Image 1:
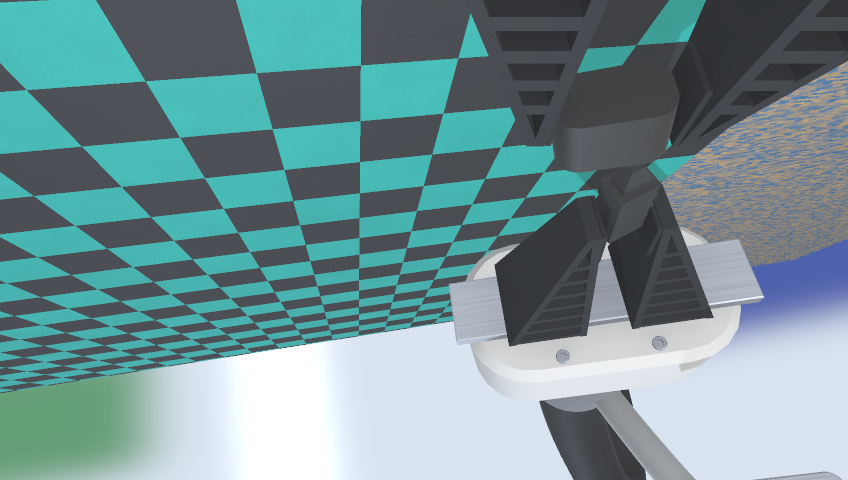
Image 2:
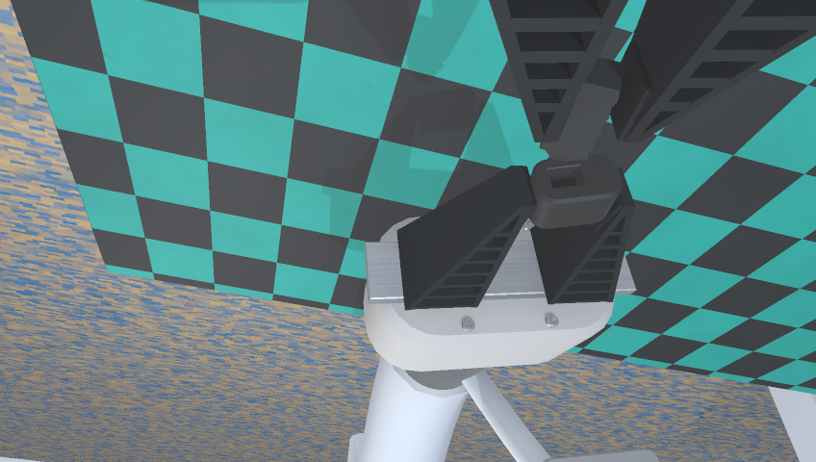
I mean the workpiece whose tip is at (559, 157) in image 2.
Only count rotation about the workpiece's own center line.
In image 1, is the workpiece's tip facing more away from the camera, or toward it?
toward
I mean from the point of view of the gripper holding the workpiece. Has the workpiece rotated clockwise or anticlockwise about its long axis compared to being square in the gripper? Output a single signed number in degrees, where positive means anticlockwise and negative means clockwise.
-20
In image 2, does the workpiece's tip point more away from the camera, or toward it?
away
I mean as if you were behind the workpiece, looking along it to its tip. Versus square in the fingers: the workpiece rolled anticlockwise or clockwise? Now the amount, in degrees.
20° clockwise
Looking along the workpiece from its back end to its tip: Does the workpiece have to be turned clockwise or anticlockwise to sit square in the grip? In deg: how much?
20° anticlockwise
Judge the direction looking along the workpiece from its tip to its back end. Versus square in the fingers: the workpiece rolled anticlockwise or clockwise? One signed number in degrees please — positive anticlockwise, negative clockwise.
+20
